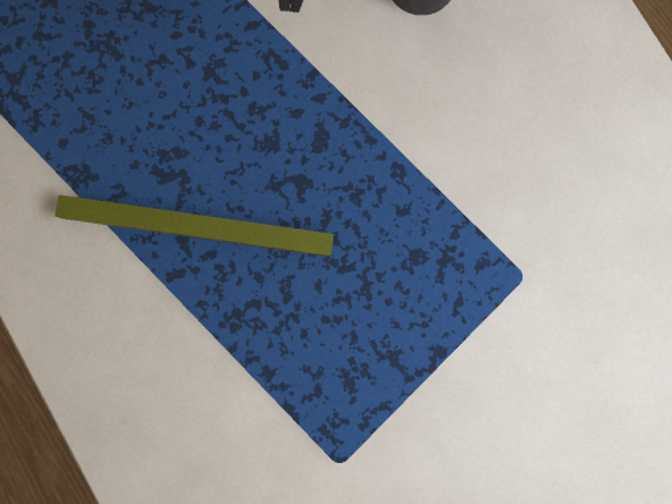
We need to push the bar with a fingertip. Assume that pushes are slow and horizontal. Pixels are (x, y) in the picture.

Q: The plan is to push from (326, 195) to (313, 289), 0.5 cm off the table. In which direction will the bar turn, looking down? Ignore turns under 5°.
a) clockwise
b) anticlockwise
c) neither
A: a
